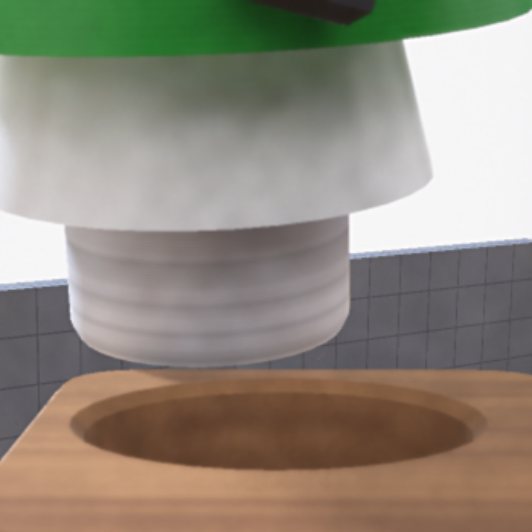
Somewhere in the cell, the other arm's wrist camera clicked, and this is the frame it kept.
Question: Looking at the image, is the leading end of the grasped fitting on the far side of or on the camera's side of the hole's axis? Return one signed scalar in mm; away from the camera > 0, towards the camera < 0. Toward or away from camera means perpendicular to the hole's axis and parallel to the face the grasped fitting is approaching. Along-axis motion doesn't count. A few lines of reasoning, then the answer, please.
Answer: Leading end at (210, 323), hole at (277, 418)
Gap along the axis ≈ 2.0 mm
Pushed straight in, it lands at (211, 344)
Its miss has a component of 73.4 px away from the camera
Scale that way ≈ 2.26 px/mm
Offset = 73.4 / 2.26 = 32.5 mm
Answer: 32.5
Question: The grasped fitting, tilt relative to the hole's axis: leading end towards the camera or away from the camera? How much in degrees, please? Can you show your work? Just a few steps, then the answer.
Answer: If it were straight, the grasped fitting would be seen about 81° from end-on
It's seen about 72° from end-on
Its back end leans 81 - 72 = 9° towards the camera, so its leading end points away from the camera
Answer: Away, 9°
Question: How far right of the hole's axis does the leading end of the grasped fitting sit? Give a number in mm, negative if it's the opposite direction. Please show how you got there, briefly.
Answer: Leading end at (210, 323), hole at (277, 418)
Gap along the axis ≈ 2.0 mm
Pushed straight in, it lands at (211, 344)
Its miss has a component of 64.9 px left
Scale that way ≈ 11.79 px/mm
Offset = 64.9 / 11.79 = 5.5 mm
Answer: -5.5
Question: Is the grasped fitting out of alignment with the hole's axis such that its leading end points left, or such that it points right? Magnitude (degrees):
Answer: Right, 1°
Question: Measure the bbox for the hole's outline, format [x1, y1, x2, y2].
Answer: [83, 380, 473, 466]
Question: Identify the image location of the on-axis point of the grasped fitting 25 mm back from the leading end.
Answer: (200, 53)
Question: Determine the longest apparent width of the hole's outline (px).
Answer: 390 px
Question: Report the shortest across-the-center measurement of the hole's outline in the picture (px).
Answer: 86 px
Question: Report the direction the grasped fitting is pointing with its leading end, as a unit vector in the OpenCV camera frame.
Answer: [0.03, 0.92, 0.39]
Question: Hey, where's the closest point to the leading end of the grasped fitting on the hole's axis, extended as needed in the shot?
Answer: (277, 391)
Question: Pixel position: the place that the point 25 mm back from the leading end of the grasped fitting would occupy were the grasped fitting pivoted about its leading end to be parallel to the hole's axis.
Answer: (207, 50)
